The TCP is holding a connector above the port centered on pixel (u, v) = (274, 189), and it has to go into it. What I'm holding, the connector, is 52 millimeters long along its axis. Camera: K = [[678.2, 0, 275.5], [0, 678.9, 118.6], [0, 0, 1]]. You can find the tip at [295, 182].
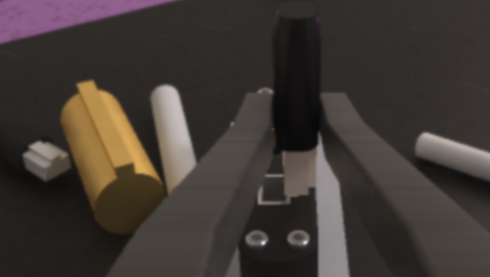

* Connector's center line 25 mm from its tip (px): [296, 106]
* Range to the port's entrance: 19.9 cm
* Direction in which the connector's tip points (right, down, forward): [0.01, 0.86, 0.52]

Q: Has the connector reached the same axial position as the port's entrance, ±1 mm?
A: No
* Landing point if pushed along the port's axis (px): [296, 196]

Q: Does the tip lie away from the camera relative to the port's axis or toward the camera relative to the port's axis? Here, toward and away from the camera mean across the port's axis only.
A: Toward

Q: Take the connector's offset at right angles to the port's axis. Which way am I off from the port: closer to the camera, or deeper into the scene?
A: Closer to the camera.

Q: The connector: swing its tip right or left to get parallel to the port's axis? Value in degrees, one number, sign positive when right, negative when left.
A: 1

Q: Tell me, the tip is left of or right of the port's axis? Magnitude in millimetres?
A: 6.3 mm right

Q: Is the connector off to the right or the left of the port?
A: It's off to the right.
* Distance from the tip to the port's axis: 7.2 mm
